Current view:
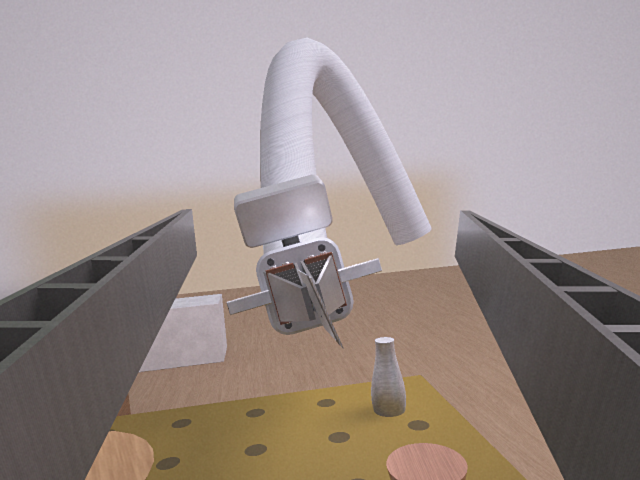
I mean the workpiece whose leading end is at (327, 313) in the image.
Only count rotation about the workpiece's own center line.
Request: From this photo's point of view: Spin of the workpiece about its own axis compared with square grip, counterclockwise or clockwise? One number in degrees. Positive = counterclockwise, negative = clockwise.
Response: 9
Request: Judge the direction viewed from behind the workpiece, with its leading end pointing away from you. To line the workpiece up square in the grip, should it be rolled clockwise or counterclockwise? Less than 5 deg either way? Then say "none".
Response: Counterclockwise
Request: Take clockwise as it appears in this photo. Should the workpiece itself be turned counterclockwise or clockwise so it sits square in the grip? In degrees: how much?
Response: Clockwise, 9 deg
